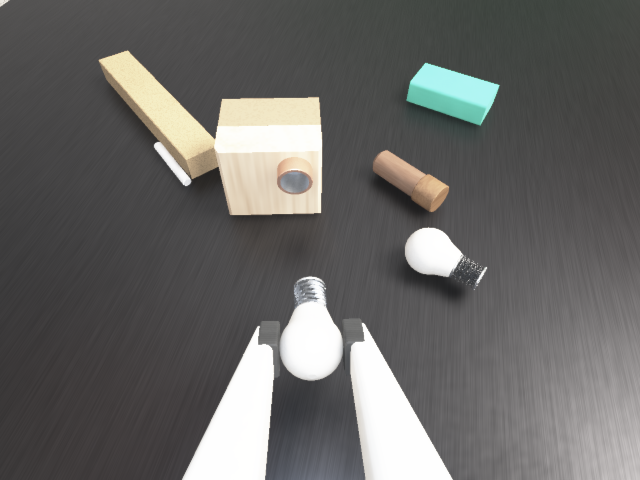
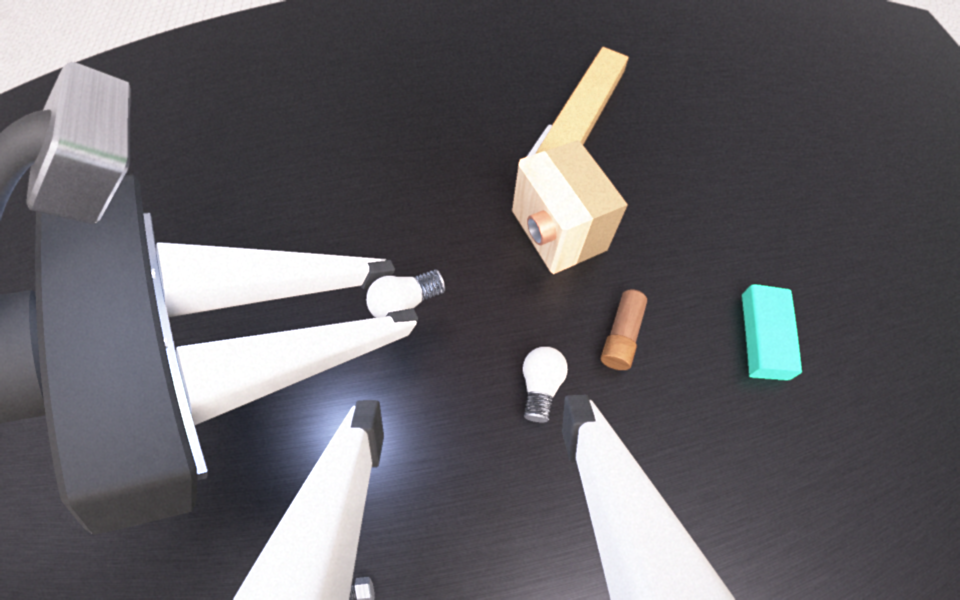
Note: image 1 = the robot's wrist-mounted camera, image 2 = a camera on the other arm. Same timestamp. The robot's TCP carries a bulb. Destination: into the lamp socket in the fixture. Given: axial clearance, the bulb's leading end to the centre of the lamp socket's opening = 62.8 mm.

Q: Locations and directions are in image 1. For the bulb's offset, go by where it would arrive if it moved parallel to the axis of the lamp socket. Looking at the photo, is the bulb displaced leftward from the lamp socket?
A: No

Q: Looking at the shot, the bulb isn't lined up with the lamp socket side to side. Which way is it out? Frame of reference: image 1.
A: Right
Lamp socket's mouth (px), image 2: [534, 230]

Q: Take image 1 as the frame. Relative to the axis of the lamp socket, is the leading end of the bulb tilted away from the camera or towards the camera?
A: Away

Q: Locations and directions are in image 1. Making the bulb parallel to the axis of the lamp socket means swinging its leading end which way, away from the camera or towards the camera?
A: Towards
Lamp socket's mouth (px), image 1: [294, 182]

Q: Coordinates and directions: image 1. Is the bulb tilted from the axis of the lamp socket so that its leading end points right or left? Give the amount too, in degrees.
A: 0°
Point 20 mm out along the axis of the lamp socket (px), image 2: [504, 243]
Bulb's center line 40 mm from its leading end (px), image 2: [371, 305]
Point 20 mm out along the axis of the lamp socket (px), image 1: [295, 211]
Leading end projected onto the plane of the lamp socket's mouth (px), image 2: [539, 239]
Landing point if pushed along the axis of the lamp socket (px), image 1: [306, 182]
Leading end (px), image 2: [440, 280]
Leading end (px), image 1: [309, 285]
